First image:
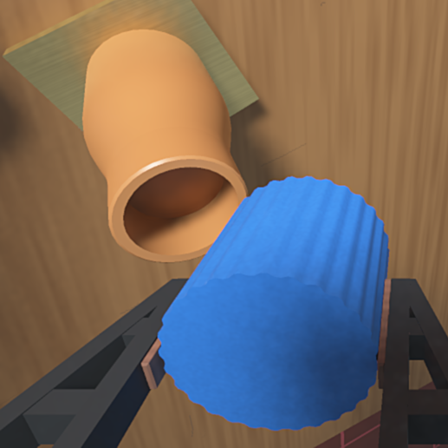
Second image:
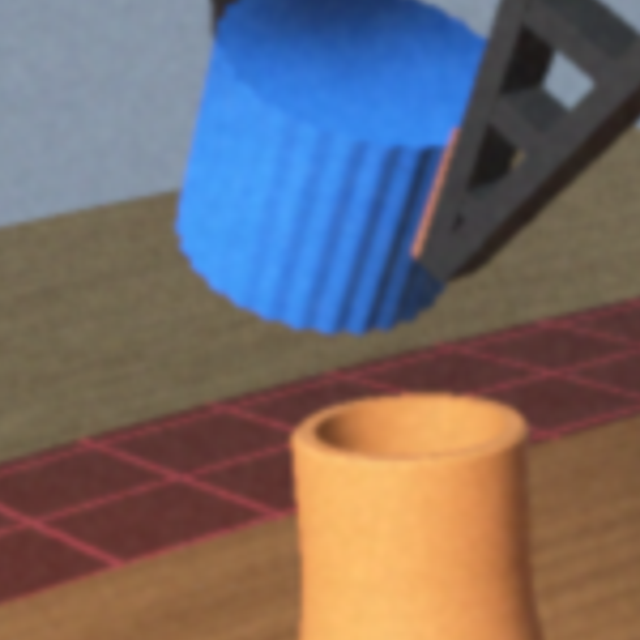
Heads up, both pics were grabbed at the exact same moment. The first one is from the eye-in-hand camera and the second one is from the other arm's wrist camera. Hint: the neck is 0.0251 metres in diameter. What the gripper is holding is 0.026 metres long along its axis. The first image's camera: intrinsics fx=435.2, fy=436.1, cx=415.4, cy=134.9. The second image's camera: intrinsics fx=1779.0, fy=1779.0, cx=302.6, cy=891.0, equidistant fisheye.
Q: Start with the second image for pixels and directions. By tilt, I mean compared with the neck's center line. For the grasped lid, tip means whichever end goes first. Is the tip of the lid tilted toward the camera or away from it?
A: away

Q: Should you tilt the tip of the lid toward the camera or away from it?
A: toward

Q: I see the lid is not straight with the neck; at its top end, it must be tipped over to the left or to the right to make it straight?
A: It must be tipped to the left.

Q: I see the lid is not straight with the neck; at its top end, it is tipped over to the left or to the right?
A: It is tipped to the right.

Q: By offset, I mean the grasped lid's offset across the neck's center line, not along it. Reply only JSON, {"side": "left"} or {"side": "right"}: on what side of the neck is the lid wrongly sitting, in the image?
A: {"side": "left"}

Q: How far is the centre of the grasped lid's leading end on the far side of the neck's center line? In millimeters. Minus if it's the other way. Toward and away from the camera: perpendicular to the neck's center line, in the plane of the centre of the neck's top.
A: +17.8

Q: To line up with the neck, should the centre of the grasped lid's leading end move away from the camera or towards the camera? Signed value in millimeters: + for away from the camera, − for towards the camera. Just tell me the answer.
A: -17.8
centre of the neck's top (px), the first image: (184, 212)
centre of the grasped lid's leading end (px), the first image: (310, 246)
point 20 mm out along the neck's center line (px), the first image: (201, 276)
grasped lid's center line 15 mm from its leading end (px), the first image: (289, 303)
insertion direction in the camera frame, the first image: [-0.53, -0.41, 0.74]
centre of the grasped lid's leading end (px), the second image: (315, 240)
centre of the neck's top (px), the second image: (409, 425)
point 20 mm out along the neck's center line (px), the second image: (399, 243)
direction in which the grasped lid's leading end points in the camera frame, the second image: [-0.20, 0.49, 0.85]
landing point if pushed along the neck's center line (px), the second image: (326, 386)
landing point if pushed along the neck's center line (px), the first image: (282, 200)

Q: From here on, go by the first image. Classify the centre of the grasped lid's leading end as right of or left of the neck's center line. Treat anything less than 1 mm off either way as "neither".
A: right

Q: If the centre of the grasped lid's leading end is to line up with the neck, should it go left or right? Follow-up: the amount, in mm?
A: 18.6 mm left
